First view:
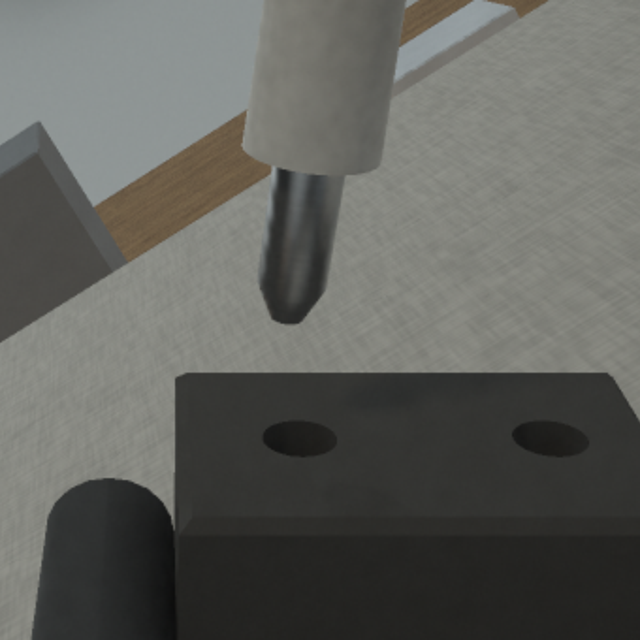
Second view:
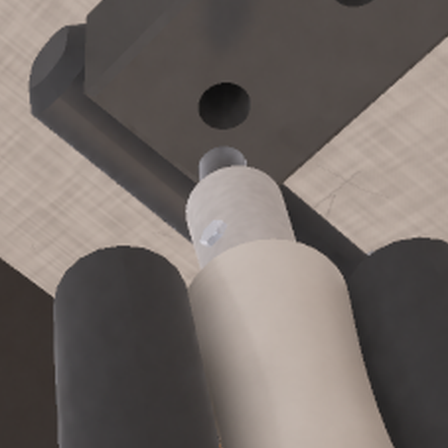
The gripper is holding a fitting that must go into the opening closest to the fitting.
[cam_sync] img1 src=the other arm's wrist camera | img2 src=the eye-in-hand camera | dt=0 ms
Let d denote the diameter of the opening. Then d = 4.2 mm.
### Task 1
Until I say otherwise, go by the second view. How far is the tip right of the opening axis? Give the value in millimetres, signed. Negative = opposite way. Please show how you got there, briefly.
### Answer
Tip at (219, 157), opening at (224, 106)
Gap along the axis ≈ 7.2 mm
Pushed straight in, it lands at (213, 114)
Its miss has a component of 12.0 px left
Scale that way ≈ 12.67 px/mm
Offset = 12.0 / 12.67 = 0.9 mm
Answer: -0.9

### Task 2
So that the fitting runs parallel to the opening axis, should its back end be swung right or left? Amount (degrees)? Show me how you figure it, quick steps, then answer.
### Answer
Tip at (219, 157)
30 mm back along its center line: (283, 374)
If it were straight, that would be at (251, 402)
The difference has a component of 34.6 px right
At about 17.24 px/mm, that's 34.6 / 17.24 = 2.0 mm
Its back end leans asin(2.0 / 30) = 4° that way, so its tip points left
Answer: Left, 4 degrees

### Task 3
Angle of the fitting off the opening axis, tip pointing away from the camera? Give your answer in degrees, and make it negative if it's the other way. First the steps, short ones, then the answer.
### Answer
If it were straight, the fitting would be seen about 29° from end-on
It's seen about 26° from end-on
Its back end leans 29 - 26 = 3° towards the camera, so its tip points away from the camera
Answer: 3

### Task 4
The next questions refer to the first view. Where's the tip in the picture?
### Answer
(286, 317)

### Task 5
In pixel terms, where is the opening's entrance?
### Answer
(299, 438)

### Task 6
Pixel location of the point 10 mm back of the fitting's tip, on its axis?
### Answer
(315, 127)

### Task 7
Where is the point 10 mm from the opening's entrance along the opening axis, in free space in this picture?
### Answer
(310, 268)

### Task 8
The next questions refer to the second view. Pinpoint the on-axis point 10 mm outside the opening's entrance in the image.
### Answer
(233, 167)

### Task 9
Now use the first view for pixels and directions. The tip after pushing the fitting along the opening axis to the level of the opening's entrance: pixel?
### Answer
(279, 437)
